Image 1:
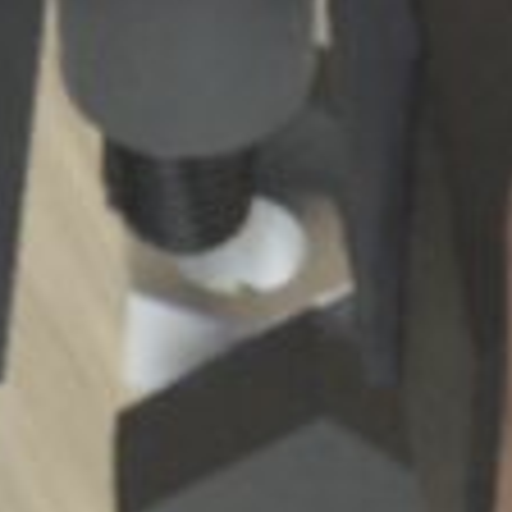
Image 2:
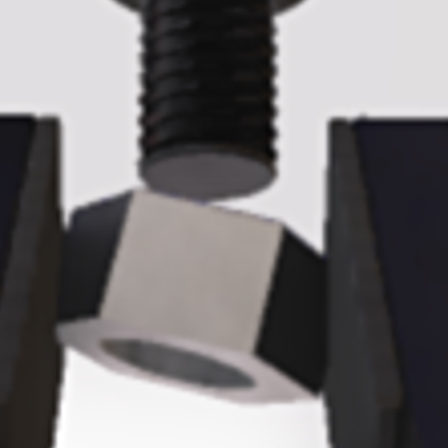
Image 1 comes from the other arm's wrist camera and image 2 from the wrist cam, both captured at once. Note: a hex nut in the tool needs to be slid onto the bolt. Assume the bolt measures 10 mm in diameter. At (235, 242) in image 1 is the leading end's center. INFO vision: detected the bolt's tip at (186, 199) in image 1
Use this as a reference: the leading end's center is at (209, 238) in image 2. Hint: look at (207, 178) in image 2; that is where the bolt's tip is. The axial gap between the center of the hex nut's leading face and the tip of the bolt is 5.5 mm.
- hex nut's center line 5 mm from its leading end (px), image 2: (190, 311)
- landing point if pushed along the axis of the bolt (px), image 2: (209, 159)
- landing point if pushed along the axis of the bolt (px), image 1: (236, 196)
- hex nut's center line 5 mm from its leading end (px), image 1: (232, 295)

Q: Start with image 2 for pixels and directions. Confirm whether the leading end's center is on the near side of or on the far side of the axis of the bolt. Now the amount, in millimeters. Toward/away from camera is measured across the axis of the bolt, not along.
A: near side, 4 mm
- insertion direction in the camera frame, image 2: [0.01, -0.90, 0.44]
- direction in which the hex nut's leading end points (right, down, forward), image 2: [0.24, -0.89, 0.37]

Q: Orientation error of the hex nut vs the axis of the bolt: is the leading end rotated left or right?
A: right

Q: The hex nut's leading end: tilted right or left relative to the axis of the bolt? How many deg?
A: right, 13.6 deg
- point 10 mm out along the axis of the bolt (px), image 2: (207, 321)

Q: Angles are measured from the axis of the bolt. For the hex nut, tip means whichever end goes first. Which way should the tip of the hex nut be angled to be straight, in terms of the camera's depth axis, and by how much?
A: Away from the camera, 3.1°

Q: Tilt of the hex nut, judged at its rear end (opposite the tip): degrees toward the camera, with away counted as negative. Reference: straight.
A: -3.1°
